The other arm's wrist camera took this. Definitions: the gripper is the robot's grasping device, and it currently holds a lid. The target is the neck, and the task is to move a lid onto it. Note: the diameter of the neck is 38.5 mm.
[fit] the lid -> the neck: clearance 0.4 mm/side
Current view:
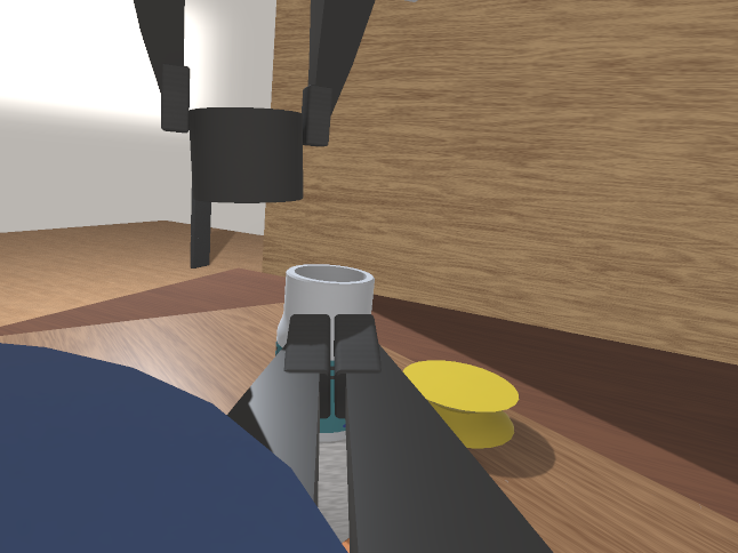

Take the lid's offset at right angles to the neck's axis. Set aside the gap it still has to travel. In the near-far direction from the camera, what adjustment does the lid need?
Move it farther from the camera.
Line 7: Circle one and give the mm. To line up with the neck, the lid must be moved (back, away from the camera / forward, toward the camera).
Back, away from the camera, 10.6 mm
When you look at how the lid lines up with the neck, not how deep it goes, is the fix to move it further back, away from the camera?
Yes
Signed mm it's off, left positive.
35.5 mm
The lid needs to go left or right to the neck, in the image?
Right
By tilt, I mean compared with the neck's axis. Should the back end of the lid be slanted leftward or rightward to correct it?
It should be slanted rightward.
